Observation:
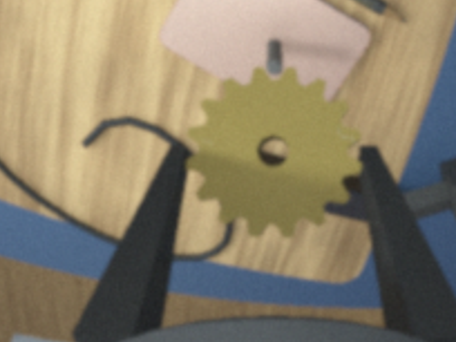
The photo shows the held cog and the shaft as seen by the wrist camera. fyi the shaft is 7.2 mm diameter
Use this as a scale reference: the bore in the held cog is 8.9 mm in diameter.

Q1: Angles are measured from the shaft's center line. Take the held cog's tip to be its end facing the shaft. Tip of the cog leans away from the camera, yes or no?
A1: Yes
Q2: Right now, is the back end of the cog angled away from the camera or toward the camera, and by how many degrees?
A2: Toward the camera, 34 degrees
